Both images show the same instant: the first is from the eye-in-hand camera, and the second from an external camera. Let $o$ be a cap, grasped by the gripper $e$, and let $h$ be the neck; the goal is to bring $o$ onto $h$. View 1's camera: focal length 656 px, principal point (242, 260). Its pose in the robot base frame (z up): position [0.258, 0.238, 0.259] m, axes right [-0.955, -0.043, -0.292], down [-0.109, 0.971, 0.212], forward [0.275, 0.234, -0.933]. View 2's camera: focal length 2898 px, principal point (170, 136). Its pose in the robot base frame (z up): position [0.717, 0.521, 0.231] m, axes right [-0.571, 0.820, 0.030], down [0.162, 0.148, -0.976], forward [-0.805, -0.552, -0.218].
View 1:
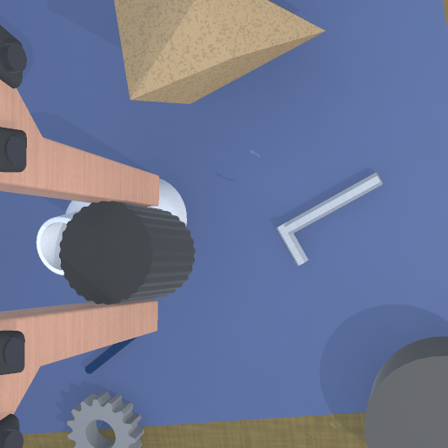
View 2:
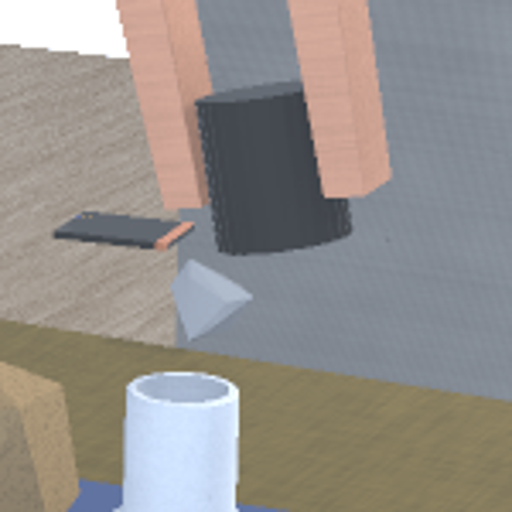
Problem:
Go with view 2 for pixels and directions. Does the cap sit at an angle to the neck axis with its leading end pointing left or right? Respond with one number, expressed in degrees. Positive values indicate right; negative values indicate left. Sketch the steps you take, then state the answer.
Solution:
Leading end at (285, 241)
20 mm back along its center line: (267, 121)
If it were straight, that would be at (289, 122)
The difference has a component of 22.0 px left
At about 6.13 px/mm, that's 22.0 / 6.13 = 3.6 mm
Its back end leans asin(3.6 / 20) = 10° that way, so its leading end points right
Answer: 10
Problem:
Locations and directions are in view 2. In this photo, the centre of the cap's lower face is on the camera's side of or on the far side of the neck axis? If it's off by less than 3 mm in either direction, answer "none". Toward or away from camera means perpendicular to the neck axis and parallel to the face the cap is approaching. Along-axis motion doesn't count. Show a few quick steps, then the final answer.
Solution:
View 2: leading end at (285, 241), neck at (183, 388)
View 1: leading end at (153, 253), neck at (61, 246)
Let g be the gap along the axis, d the offset away from view 2's camera, and s the offset to the right in view 2
s ≈ 15.4 mm
In view 2 it looks 24.7 mm out along the axis: 0.95 g + 0.3 d - 0.01 s = 24.7
In view 1 it looks -20.4 mm out along the axis: 0.56 g - 0.81 d - 0.15 s = -20.4
Solving: g = 15.7 mm, d = 33.2 mm
Answer: Far side
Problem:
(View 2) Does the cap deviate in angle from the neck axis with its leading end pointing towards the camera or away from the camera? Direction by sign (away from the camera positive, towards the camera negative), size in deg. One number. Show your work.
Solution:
If it were straight, the cap would be seen about 75° from end-on
It's seen about 81° from end-on
Its back end leans 81 - 75 = 6° away from the camera, so its leading end points towards the camera
Answer: -6
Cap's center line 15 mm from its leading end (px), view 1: (126, 252)
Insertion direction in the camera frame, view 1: [0.29, -0.21, 0.93]
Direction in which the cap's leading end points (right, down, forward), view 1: [0.29, -0.01, 0.96]
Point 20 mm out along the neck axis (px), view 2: (187, 263)
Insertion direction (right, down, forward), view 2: [-0.03, 0.98, 0.22]
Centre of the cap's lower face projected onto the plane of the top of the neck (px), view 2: (281, 331)
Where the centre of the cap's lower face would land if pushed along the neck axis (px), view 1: (177, 241)
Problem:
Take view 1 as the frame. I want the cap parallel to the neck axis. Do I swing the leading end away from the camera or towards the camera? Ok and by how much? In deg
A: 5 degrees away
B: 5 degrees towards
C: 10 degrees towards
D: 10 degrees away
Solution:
B
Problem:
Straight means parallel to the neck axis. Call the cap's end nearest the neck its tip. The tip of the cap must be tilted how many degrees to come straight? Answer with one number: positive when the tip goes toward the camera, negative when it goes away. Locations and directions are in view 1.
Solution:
+5°
